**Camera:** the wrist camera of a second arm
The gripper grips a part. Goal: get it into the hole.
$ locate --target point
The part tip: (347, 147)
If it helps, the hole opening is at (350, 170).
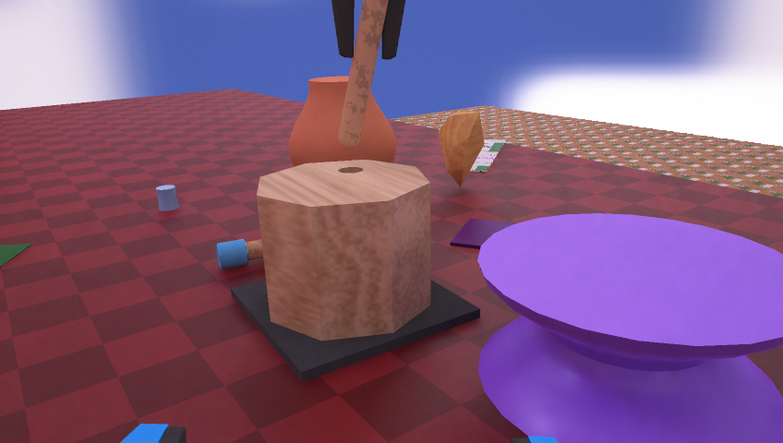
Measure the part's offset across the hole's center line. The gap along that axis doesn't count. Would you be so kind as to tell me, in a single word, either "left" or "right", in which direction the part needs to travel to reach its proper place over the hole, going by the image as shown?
right
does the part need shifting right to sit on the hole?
yes
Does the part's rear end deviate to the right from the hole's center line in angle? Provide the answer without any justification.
yes
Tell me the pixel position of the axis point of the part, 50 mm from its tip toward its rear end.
(370, 28)
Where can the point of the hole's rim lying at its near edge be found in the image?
(350, 173)
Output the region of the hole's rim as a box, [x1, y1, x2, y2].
[338, 166, 363, 173]
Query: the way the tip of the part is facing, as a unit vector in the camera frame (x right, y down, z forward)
[-0.21, 0.93, 0.31]
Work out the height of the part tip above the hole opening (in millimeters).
9.8 mm
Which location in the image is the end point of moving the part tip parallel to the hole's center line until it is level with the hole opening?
(348, 169)
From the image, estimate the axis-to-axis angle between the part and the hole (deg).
14 degrees
